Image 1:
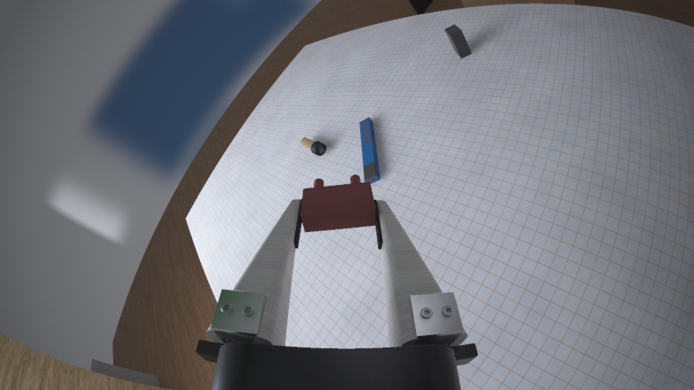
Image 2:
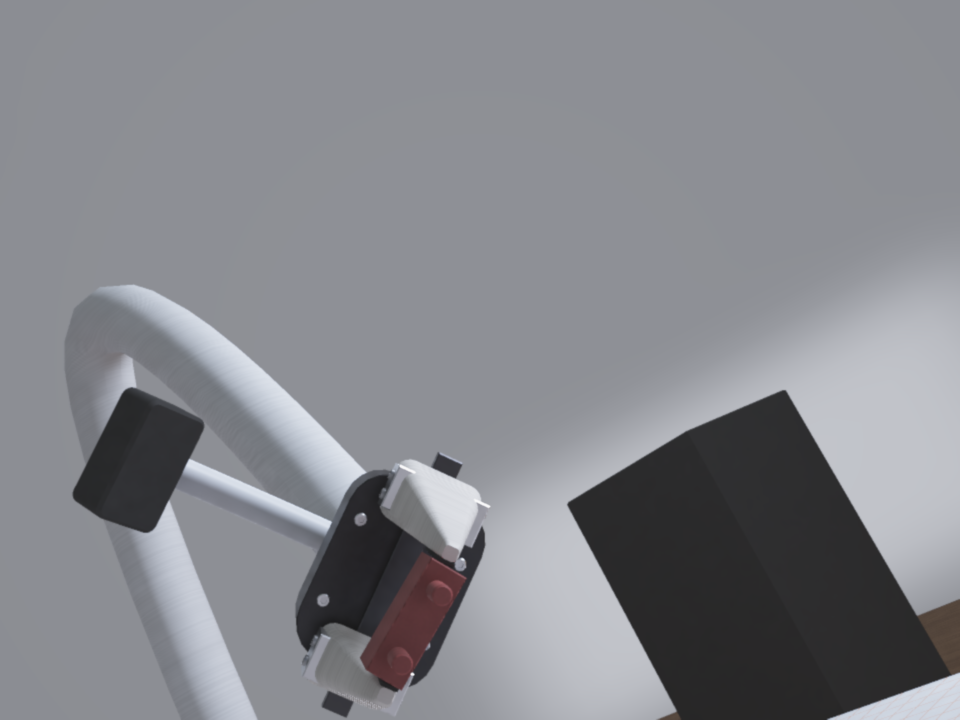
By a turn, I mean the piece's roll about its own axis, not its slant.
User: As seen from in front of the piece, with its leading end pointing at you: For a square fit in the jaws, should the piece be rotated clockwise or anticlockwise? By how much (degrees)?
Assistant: anticlockwise, 6 degrees
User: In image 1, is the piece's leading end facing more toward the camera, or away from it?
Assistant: away
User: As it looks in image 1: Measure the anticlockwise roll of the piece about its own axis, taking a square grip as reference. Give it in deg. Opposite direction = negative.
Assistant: +6
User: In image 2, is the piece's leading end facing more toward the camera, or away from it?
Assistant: toward
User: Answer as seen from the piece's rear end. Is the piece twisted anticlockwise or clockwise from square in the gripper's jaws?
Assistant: anticlockwise
